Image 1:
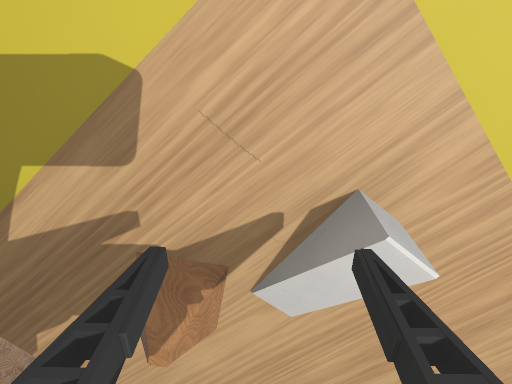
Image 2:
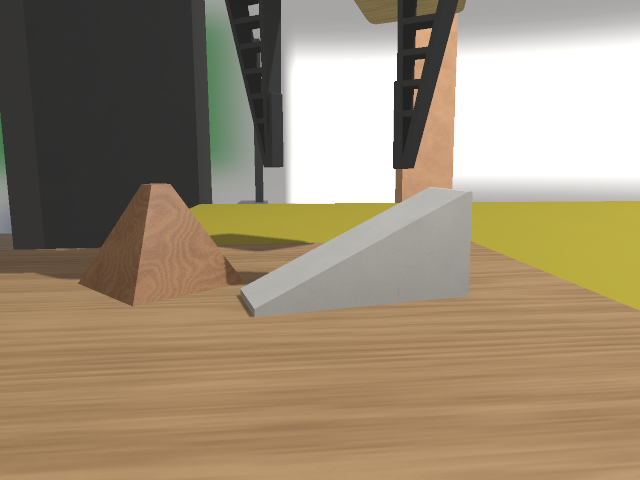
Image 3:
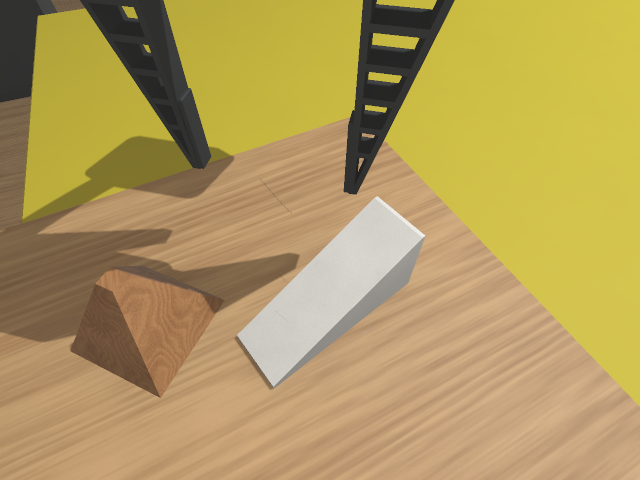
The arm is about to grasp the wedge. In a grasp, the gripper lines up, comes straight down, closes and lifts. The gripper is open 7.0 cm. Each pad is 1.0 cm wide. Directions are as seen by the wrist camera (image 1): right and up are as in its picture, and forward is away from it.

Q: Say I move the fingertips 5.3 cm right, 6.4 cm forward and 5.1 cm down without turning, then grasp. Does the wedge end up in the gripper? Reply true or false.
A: false
